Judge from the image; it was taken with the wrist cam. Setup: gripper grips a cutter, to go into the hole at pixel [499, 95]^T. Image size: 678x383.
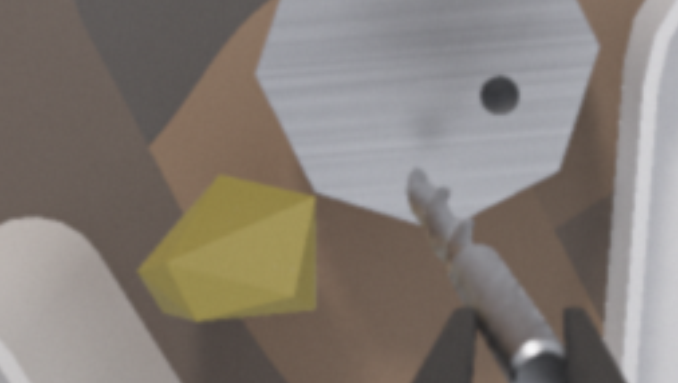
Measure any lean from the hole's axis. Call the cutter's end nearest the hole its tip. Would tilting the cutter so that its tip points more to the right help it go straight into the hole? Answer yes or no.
yes

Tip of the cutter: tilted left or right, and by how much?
Left by 10°

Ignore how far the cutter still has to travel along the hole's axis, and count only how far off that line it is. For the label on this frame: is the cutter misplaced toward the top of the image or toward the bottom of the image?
Bottom

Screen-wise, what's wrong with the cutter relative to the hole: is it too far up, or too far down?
It's too far down on the screen.

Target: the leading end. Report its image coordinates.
[422, 186]

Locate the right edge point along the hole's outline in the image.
[519, 95]

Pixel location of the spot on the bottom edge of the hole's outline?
[499, 115]

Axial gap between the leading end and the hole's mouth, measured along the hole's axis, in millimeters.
Unclear from nearly end-on: roughly 12 to 34 mm. A look from the side would help.

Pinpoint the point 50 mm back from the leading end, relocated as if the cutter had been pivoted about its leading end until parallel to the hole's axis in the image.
[414, 304]

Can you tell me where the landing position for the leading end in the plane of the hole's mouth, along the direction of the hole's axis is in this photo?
[423, 157]
